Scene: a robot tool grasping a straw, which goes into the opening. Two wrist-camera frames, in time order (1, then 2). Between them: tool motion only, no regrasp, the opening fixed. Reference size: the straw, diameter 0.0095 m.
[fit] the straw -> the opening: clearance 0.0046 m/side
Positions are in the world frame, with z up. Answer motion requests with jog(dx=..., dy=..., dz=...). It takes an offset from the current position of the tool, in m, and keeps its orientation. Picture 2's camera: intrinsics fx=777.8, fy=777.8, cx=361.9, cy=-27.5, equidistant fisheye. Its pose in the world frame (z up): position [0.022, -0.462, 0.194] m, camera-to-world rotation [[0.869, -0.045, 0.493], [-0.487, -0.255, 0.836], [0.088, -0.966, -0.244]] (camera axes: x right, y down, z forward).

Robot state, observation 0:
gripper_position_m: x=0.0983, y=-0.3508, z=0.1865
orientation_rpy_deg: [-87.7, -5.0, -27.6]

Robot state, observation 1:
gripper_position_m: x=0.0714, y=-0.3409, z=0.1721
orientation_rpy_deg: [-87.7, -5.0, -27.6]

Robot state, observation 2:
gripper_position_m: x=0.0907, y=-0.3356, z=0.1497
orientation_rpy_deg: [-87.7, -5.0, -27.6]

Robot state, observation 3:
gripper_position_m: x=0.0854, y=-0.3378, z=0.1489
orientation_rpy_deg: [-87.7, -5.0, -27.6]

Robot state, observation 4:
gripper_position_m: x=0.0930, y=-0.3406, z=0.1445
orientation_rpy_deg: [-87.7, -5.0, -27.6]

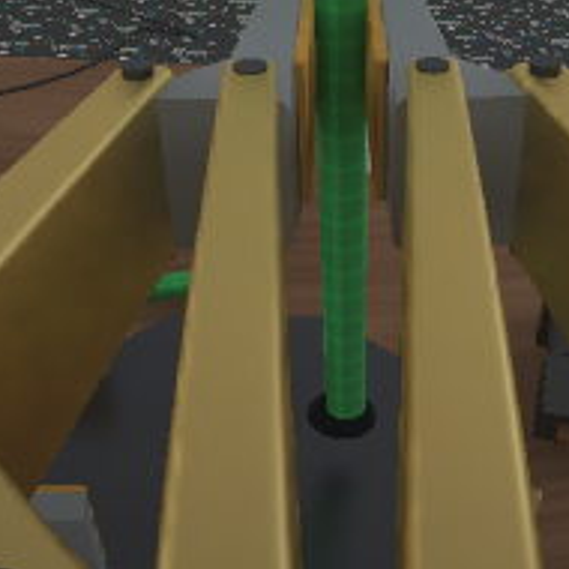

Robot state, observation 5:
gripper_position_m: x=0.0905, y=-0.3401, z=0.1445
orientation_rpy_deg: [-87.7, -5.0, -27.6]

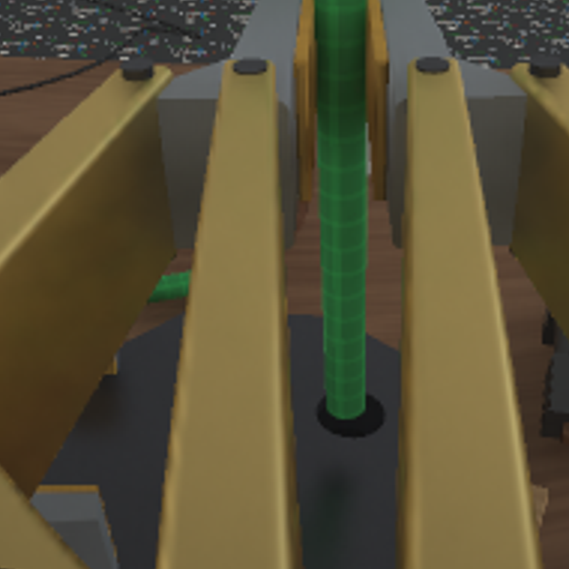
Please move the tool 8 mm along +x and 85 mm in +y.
jog(dx=0.0080, dy=0.0850, dz=0.0000)
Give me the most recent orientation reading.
[-87.7, -5.0, -27.6]
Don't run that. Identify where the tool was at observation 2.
x=0.0907, y=-0.3356, z=0.1497
